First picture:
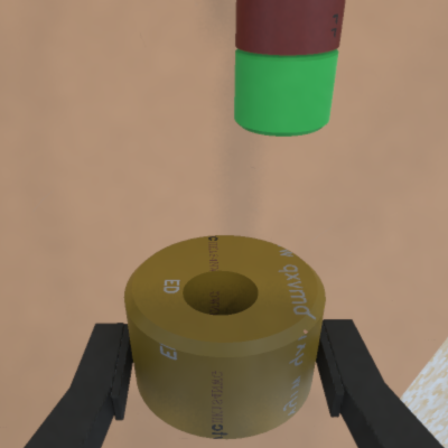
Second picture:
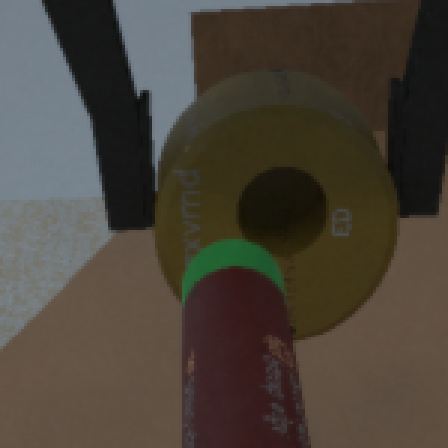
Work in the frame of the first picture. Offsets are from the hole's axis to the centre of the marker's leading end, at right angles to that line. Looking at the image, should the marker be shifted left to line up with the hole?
Yes
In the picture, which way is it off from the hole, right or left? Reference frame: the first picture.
right
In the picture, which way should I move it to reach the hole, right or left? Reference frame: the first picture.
left
